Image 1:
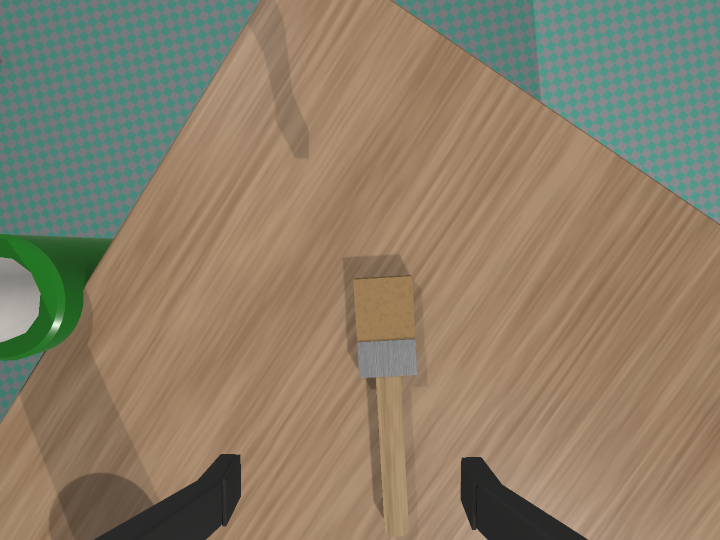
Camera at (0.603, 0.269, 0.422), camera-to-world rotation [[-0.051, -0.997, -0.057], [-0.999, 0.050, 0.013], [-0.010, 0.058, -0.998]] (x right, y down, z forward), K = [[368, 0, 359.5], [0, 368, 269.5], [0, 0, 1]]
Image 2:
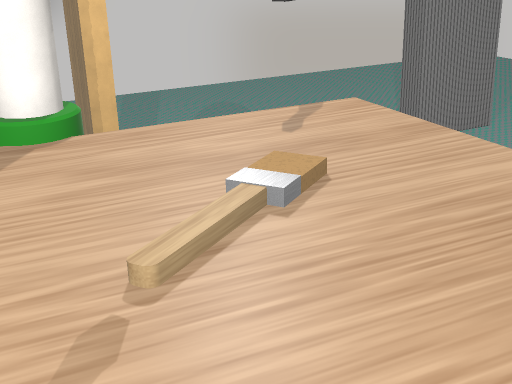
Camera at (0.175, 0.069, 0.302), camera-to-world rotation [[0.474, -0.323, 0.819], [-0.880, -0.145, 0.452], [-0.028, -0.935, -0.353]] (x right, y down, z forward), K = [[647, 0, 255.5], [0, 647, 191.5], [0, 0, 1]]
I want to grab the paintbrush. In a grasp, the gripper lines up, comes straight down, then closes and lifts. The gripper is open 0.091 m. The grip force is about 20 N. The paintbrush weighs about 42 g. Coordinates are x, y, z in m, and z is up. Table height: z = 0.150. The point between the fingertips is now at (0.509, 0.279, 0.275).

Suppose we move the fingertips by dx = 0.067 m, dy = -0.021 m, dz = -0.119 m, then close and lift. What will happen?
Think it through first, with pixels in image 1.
Open fingertips: (318, 284) and (443, 285)
Their height above the table: 0.006 m
Way in: clear.
The fingers overlap it by 0.006 m from their tips.
Width at the pads: 0.042 m
Once gripped, the pads press on it head-on.
Weight: about 42 g
Center of mass: (388, 381), 0.072 m horizontally from the middle of where it's gripped
The pads can hold that.
Answer: It's held firmly, and lifts cleanly.

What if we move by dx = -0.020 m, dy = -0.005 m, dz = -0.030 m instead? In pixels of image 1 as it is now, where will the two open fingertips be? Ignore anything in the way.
(273, 475) and (455, 477)
